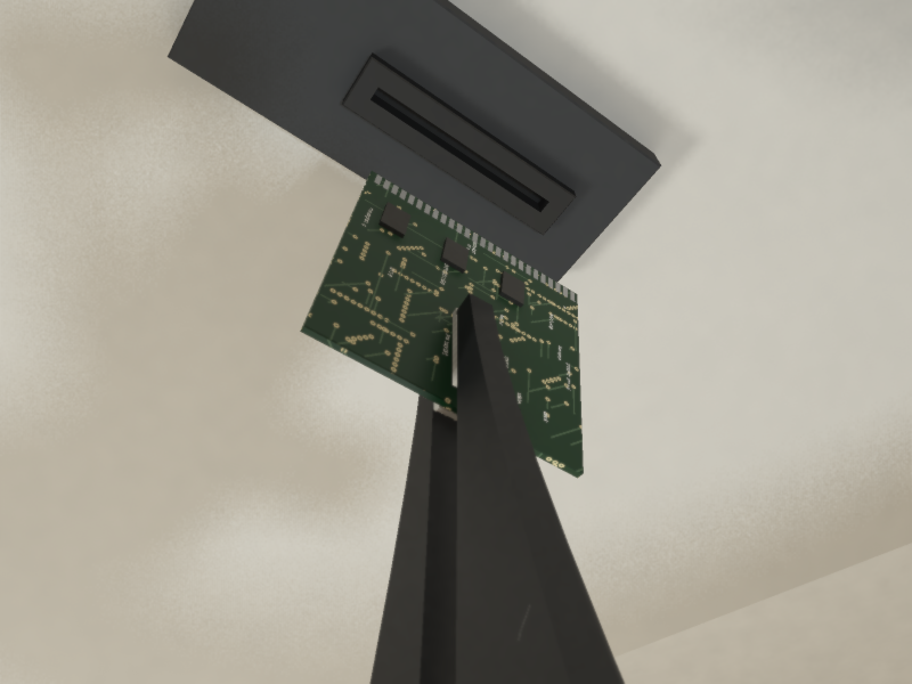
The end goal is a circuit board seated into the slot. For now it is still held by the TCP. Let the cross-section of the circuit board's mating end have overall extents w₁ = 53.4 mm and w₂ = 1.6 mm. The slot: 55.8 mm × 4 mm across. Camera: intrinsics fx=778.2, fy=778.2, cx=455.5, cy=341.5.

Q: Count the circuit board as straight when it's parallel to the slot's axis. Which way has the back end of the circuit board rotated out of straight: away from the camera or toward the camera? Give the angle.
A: Away from the camera, 2°

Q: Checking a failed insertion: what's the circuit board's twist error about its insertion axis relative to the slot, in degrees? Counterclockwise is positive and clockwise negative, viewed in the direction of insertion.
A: 3°

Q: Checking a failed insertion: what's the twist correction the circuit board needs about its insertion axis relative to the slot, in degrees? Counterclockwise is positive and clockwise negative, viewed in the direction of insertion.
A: -3°

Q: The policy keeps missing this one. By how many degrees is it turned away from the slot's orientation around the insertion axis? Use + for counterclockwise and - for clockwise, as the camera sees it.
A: 3°

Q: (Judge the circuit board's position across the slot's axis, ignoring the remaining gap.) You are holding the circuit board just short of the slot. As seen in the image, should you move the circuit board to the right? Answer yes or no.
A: No

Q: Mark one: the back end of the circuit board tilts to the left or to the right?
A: left

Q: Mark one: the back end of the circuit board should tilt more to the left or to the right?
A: right

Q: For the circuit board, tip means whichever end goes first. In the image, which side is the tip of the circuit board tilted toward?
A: Right

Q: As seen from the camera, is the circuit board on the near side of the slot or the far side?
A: far

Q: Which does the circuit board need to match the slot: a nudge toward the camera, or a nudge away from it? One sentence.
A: It needs a nudge toward the camera.

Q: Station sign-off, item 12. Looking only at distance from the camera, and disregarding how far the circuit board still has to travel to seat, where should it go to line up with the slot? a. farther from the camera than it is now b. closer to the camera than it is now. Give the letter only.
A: b
